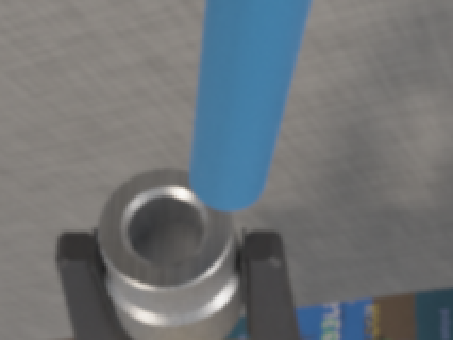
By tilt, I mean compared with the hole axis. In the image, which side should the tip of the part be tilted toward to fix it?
Right
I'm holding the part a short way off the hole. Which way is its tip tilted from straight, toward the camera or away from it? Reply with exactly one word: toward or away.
away
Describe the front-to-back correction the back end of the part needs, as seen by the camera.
Leaning away from the camera
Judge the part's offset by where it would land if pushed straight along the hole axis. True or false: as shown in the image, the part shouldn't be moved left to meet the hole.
False
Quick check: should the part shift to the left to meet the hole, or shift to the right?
It should shift to the left.
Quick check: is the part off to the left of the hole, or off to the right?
It's off to the right.
